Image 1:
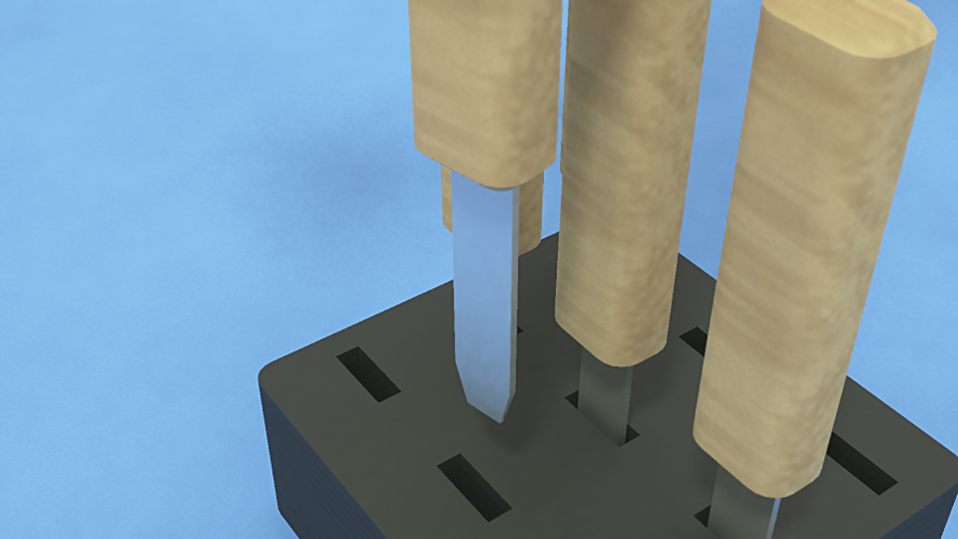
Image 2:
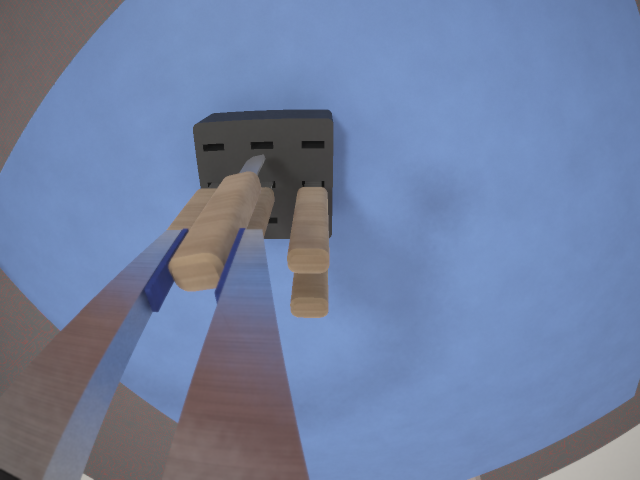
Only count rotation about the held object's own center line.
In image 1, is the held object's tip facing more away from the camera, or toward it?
Away
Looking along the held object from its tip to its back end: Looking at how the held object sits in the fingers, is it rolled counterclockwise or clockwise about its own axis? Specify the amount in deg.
Clockwise, 11 deg
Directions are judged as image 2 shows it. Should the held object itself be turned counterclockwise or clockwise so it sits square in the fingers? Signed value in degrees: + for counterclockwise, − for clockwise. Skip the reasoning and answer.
-11
